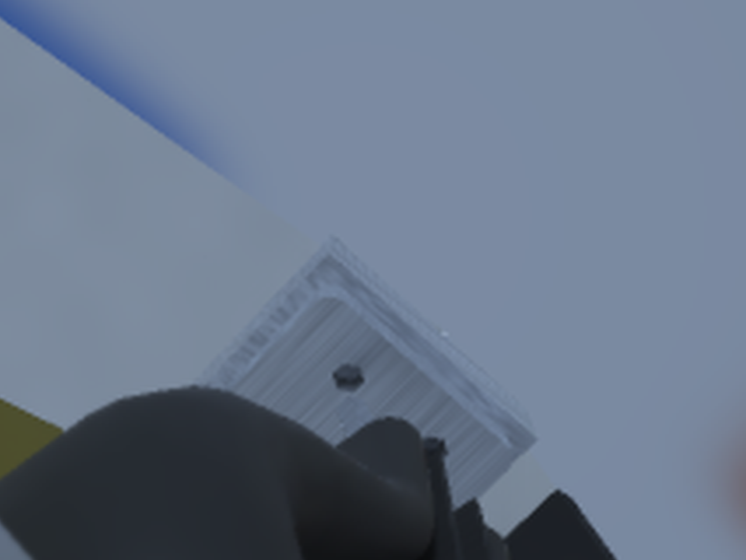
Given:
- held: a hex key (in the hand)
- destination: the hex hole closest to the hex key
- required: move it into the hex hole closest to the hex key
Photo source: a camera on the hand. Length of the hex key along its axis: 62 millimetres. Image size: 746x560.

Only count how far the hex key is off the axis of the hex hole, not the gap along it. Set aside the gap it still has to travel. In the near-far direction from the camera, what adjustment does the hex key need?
Move it nearer the camera.
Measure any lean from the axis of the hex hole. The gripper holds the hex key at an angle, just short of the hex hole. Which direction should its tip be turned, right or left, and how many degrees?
Right, 8 degrees
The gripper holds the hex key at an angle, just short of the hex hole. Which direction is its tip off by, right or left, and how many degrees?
Left, 8 degrees
